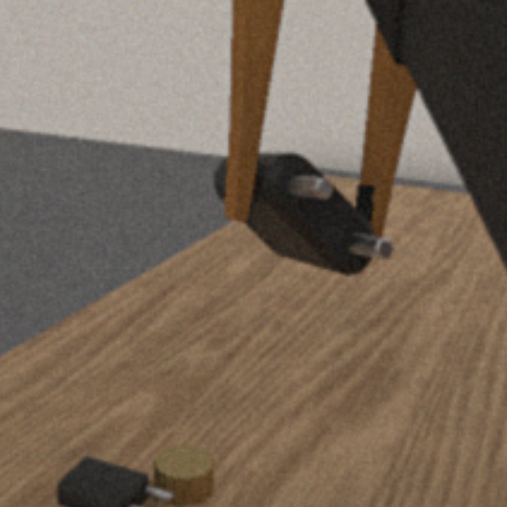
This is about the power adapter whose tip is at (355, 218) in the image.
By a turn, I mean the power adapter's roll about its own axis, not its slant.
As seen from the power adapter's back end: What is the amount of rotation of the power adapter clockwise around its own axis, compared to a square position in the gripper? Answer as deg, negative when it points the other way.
-31
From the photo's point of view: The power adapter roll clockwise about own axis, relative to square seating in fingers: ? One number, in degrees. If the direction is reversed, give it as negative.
31
